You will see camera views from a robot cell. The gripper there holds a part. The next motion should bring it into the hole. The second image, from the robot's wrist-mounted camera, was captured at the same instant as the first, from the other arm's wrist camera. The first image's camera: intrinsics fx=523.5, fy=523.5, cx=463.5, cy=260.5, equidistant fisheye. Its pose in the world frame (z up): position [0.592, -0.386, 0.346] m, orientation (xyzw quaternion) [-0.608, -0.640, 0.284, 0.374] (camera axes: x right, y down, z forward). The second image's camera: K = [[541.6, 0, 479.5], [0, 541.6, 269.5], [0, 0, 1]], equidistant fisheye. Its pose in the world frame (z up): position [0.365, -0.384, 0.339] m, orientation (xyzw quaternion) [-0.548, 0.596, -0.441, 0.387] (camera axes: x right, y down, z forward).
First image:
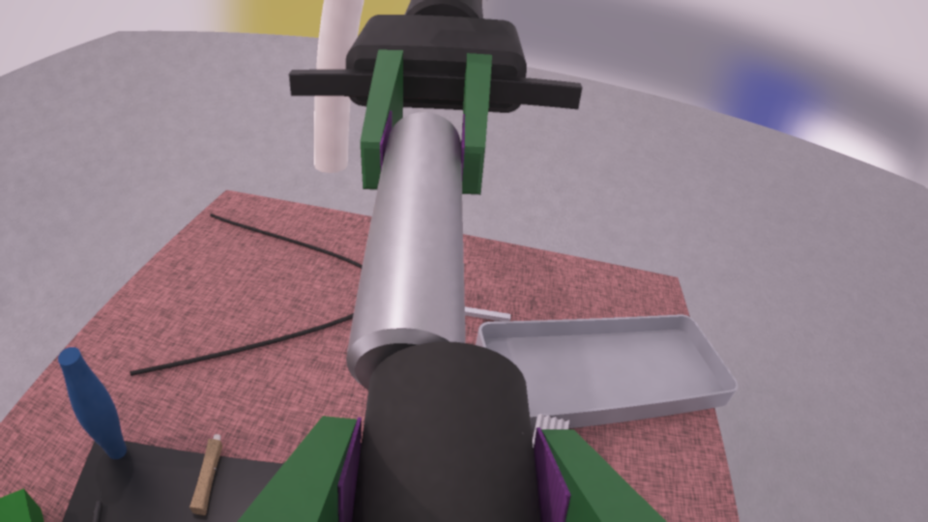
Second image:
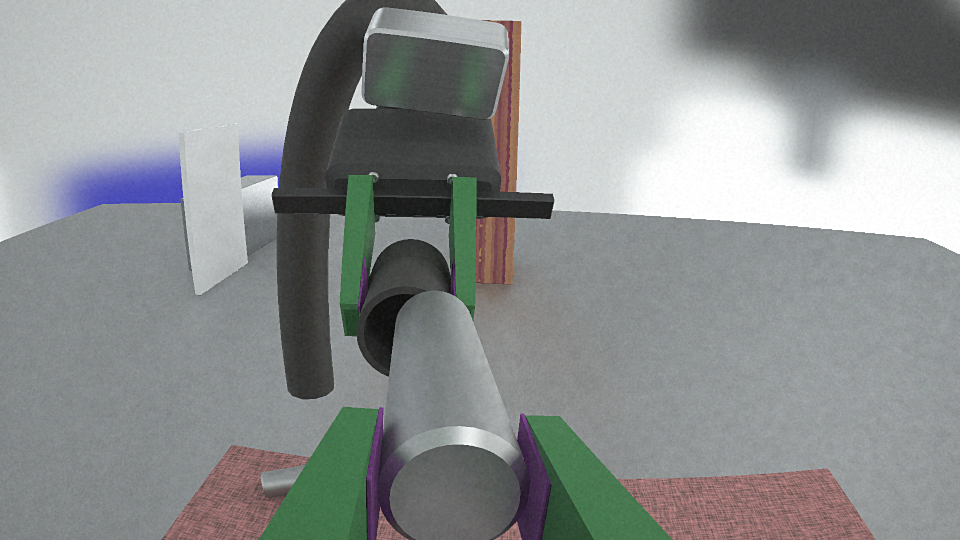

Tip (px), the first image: (405, 375)
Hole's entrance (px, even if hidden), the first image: (447, 394)
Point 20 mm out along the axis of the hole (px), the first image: (448, 323)
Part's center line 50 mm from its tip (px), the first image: (417, 220)
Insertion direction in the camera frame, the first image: [0.01, 0.63, -0.78]
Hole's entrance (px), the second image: (406, 334)
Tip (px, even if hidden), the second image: (433, 326)
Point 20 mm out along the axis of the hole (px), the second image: (404, 359)
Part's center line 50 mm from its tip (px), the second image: (441, 390)
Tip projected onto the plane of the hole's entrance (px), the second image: (433, 325)
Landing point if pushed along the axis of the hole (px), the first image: (404, 381)

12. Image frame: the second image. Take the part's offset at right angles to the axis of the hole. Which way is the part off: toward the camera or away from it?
Toward the camera, 3 mm.

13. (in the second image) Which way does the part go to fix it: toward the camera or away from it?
Away from the camera, 3 mm.

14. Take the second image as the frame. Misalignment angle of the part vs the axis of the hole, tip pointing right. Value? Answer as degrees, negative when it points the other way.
-0.7

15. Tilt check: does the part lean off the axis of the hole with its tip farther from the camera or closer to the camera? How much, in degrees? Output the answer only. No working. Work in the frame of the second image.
Farther, 3.0 deg

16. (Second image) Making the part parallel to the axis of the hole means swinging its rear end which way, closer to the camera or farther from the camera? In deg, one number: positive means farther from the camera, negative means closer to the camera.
3.0
